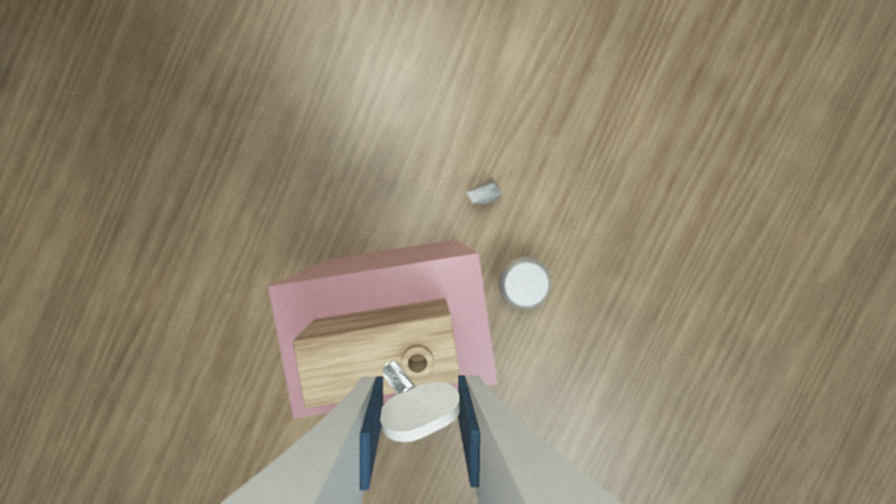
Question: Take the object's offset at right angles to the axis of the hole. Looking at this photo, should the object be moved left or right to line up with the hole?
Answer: It should be moved right.
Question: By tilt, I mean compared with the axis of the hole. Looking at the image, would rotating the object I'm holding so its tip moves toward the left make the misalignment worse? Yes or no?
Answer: Yes
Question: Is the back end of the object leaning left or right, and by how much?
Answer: Right, 25°
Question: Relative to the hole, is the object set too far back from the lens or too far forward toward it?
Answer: Too far forward toward the lens, 1.5 mm.
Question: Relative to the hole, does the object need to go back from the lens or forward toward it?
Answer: Back from the lens, 1.5 mm.
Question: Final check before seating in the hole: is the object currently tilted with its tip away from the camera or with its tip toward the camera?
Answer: It is tilted with its tip 8° toward the camera.
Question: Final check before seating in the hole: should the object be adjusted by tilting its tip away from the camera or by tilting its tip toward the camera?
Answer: It should be adjusted by tilting its tip 8° away from the camera.
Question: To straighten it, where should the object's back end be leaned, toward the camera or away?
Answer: It should be leaned toward the camera.
